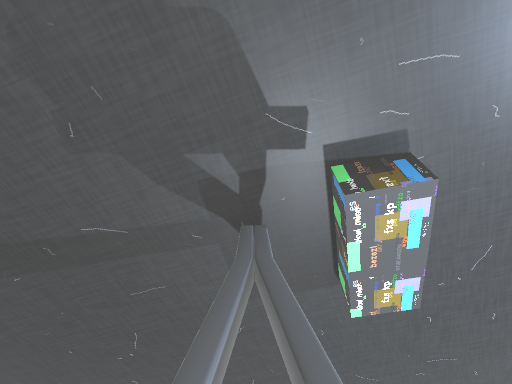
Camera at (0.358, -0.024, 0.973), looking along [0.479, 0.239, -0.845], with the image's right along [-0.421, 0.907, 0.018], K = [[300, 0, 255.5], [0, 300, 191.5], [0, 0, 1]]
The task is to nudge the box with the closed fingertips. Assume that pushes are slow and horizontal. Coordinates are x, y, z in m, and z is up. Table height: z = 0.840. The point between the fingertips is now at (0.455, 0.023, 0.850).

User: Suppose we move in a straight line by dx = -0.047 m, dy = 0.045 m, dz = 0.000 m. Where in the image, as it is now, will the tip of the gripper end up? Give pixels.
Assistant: (375, 200)

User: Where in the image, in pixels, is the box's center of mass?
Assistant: (378, 241)

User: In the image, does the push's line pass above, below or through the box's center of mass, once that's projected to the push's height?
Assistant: Above it

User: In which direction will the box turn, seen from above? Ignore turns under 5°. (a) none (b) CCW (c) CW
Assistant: c
